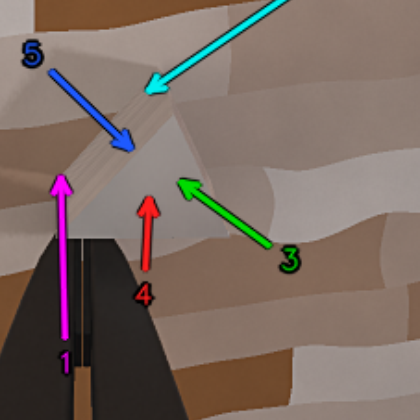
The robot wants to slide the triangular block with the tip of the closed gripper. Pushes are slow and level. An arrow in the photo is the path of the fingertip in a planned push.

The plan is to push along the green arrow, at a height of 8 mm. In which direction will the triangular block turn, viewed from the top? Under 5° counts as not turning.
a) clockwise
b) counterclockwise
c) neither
b
